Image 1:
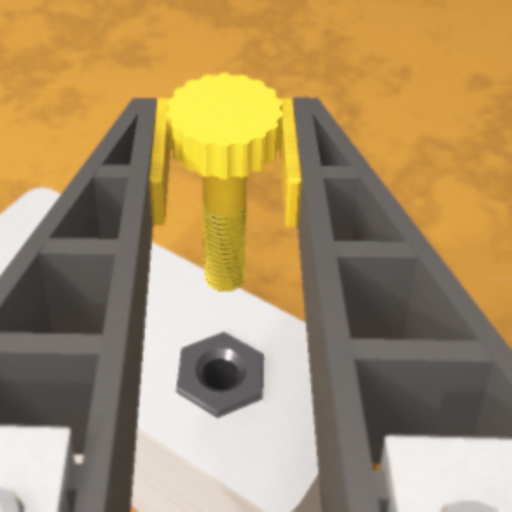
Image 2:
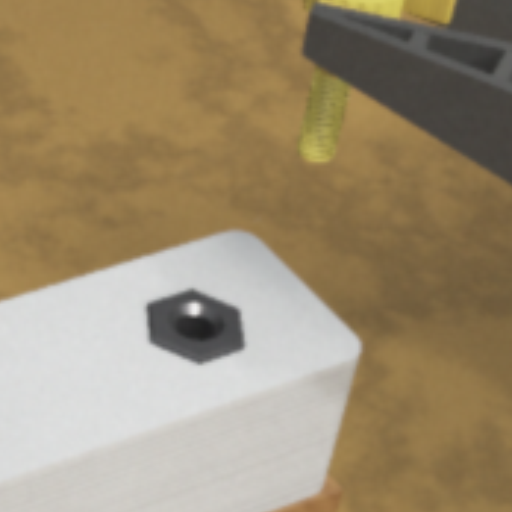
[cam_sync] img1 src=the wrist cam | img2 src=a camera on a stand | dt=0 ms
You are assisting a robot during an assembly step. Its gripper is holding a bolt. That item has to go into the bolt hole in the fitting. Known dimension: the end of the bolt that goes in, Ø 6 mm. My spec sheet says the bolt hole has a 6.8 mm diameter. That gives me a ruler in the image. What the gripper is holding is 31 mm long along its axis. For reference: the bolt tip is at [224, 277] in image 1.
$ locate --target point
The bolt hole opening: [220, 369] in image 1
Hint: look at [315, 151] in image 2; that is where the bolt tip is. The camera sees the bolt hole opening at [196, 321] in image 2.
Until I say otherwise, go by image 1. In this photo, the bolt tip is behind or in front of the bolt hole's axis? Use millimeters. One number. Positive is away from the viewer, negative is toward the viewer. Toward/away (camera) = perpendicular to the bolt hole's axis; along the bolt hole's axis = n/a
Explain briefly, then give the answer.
Image 1: tip at [224, 277], bolt hole at [220, 369]
Image 2: tip at [315, 151], bolt hole at [196, 321]
Let g be the gap along the axis, d the offset away from image 1's camera, and s the offset to the right in image 1
s ≈ 0.8 mm
In image 1 it looks 12.8 mm out along the axis: 0.58 g + 0.81 d = 12.8
In image 2 it looks 12.2 mm across the axis (right is positive): -0.97 d + 0.24 s = 12.2
Solving: g = 39.4 mm, d = -12.4 mm
Answer: -12.4
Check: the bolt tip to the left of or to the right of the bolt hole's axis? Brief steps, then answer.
Tip at [224, 277], bolt hole at [220, 369]
Gap along the axis ≈ 39.4 mm
Pushed straight in, it lands at [225, 431]
Its miss has a component of 4.3 px to the right
Scale that way ≈ 5.65 px/mm
Offset = 4.3 / 5.65 = 0.8 mm
Answer: right
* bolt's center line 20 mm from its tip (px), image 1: [224, 175]
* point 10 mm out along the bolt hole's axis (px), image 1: [220, 335]
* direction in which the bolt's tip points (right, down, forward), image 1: [0.05, 0.80, 0.60]
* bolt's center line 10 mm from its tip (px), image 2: [328, 97]
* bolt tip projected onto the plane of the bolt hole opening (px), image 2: [267, 345]
